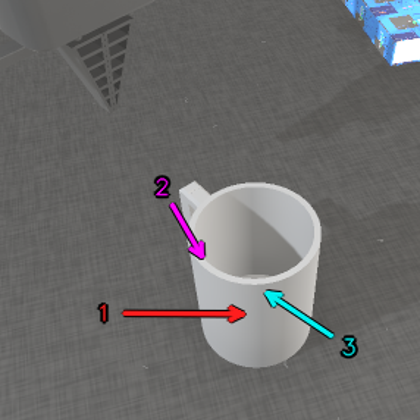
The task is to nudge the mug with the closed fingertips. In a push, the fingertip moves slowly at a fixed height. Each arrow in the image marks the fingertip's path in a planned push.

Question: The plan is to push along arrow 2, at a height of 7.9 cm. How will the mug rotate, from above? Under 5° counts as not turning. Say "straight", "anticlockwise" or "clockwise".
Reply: anticlockwise
